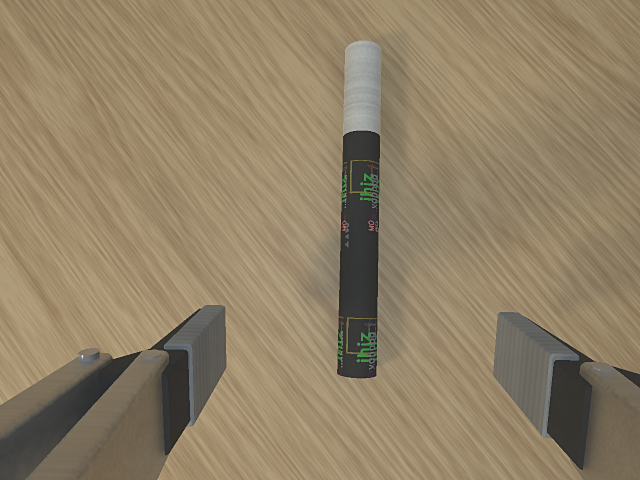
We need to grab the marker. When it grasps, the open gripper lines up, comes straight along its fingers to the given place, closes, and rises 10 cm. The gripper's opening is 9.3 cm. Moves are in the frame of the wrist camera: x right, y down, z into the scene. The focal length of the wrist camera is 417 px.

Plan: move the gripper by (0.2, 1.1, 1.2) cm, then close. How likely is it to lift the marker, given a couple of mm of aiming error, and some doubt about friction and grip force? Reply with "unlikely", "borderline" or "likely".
unlikely

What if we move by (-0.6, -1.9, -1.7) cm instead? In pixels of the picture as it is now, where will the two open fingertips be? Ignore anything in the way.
(193, 290) and (497, 297)
